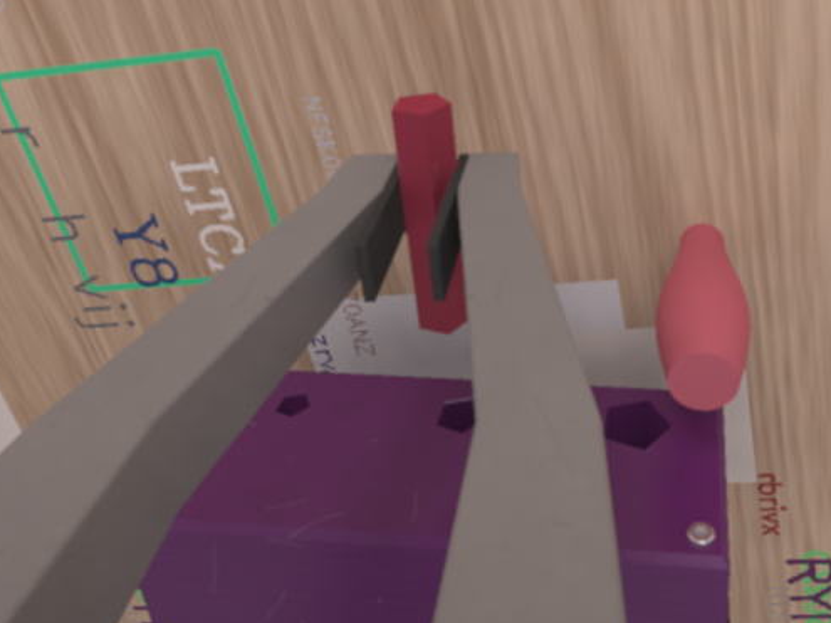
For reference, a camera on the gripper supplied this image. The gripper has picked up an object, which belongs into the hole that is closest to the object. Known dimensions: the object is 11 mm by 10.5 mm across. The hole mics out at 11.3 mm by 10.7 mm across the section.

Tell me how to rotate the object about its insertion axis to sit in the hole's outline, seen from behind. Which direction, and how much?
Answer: Clockwise, 5.2 degrees

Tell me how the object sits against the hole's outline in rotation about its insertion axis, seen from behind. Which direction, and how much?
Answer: Counterclockwise, 5.2 degrees

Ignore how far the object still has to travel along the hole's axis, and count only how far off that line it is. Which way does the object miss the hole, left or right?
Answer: left

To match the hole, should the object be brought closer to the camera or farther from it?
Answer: Farther

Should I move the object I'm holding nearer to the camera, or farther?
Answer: I should move it farther.
